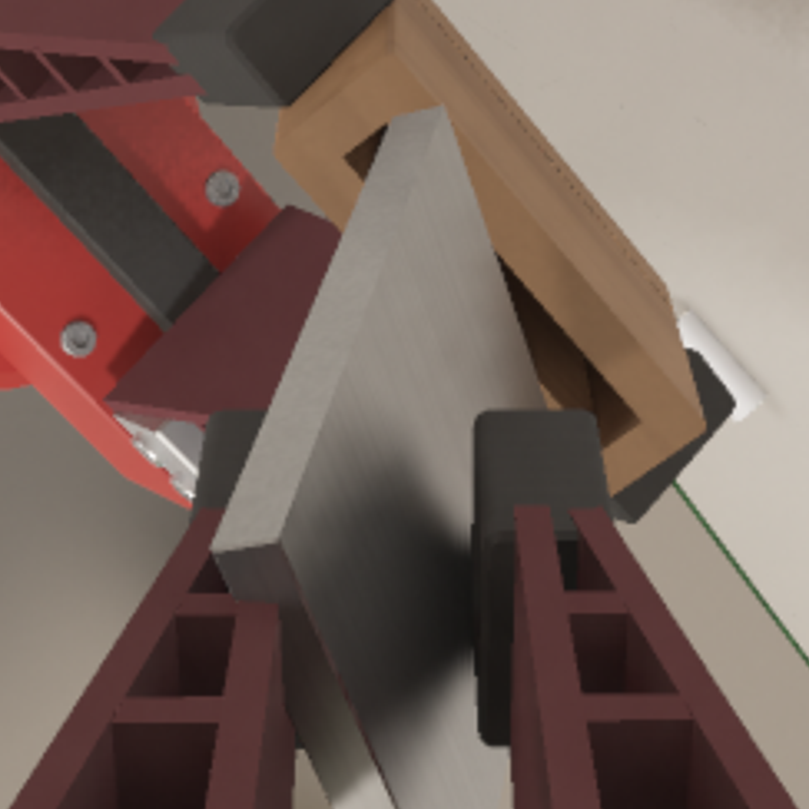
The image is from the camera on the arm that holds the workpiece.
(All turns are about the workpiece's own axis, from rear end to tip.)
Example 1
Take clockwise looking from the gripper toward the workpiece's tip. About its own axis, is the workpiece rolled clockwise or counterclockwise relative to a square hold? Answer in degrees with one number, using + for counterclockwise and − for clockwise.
19
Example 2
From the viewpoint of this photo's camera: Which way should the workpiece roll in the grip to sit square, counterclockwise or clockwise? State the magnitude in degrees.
Clockwise, 19°
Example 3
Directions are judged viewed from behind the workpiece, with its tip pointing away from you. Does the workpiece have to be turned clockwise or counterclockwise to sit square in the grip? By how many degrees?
Clockwise, 19°
